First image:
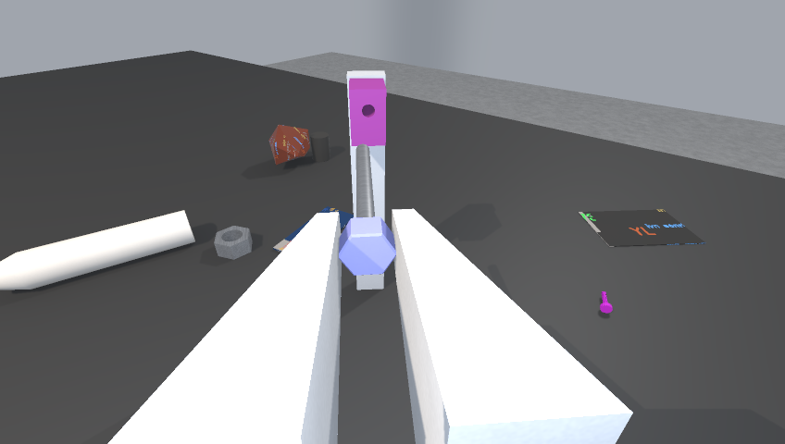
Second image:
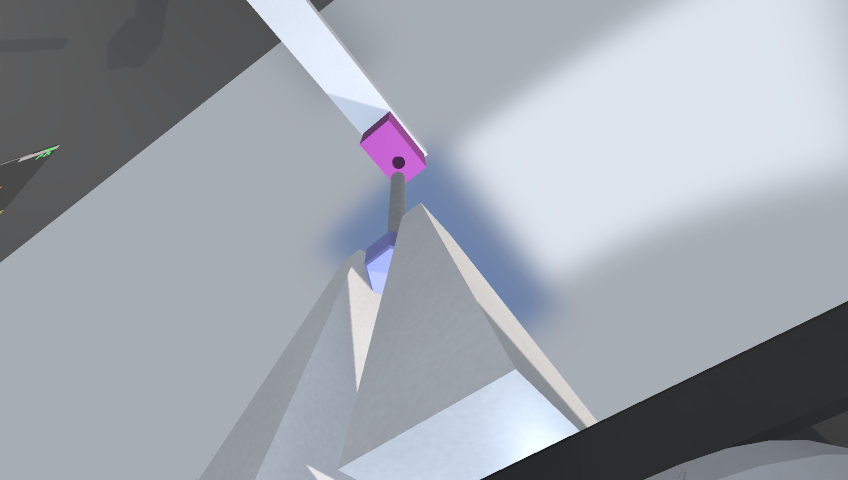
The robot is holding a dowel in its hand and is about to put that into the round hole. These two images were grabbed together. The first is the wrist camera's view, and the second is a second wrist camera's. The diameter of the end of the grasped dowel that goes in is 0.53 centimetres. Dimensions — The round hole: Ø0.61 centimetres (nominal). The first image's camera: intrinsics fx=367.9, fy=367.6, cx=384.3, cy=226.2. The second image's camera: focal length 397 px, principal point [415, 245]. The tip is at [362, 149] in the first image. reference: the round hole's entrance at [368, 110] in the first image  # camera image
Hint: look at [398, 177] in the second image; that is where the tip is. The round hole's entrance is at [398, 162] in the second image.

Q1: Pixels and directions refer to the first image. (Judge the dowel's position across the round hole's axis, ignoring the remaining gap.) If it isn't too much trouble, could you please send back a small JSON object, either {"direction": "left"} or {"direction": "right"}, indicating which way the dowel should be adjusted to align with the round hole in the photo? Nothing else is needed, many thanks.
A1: {"direction": "right"}
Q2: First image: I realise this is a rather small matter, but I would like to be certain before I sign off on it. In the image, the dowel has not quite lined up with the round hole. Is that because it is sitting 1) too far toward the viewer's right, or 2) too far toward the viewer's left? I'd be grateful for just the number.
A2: 2
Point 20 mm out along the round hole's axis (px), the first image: [369, 125]
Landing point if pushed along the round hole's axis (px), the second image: [398, 151]
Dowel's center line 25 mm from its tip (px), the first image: [364, 179]
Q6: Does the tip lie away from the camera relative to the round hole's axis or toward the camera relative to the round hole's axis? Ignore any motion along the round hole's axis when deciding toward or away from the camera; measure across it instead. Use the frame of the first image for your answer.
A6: Away
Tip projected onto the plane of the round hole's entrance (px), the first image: [361, 119]
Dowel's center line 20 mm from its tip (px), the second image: [397, 198]
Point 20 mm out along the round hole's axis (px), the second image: [398, 177]
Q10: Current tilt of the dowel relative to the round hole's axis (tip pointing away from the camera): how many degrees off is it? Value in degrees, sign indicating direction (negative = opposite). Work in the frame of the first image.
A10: 0
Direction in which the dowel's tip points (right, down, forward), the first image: [-0.07, -0.57, 0.82]
